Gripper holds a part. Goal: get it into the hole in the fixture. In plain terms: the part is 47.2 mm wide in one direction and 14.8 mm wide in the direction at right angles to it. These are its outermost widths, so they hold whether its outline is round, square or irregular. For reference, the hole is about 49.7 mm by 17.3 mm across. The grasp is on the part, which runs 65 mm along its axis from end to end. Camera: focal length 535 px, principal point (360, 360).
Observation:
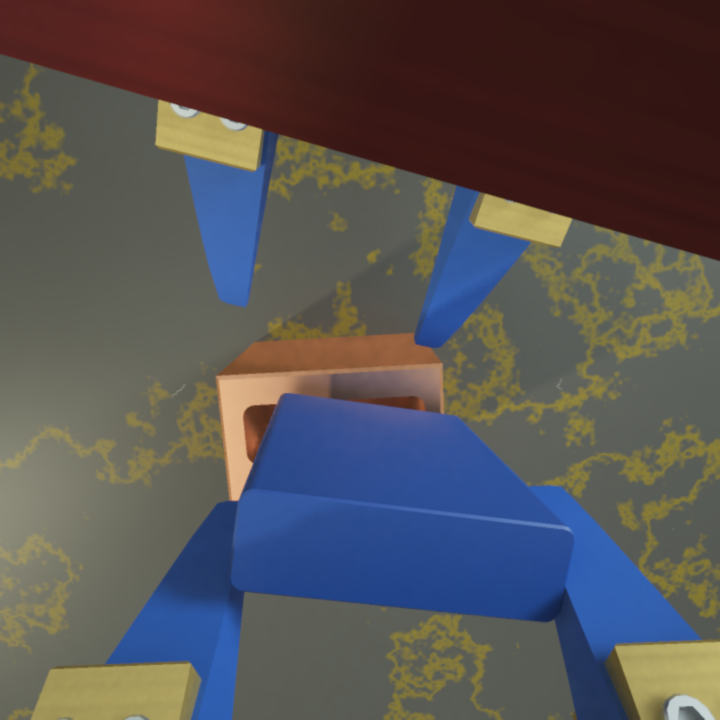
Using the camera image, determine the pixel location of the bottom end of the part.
(367, 431)
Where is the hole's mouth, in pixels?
(335, 430)
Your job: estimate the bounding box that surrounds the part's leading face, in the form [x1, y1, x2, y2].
[272, 391, 462, 470]
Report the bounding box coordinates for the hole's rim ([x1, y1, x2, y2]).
[241, 395, 426, 465]
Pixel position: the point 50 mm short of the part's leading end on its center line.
(392, 514)
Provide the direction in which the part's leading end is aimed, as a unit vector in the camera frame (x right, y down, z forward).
[-0.07, -0.14, 0.99]
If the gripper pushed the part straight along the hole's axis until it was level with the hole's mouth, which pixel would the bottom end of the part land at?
(367, 421)
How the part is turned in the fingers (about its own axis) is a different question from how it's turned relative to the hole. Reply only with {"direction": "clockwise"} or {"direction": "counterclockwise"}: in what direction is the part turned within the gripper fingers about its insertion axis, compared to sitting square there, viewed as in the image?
{"direction": "clockwise"}
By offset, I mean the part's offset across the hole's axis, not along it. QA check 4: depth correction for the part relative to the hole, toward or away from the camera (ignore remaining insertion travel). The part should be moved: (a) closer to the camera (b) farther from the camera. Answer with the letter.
b
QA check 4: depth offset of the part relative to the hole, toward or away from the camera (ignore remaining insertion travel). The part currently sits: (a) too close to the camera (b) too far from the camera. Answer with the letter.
a
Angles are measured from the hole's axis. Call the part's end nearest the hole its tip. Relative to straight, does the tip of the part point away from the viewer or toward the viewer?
away
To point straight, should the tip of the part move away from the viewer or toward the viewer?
toward
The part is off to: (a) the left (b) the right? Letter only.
b
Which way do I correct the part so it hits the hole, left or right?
left
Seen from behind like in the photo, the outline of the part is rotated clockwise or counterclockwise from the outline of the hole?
clockwise
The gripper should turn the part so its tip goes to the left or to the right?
So the tip goes to the right.
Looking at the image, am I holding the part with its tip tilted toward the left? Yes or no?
Yes
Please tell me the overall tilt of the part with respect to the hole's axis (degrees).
5°
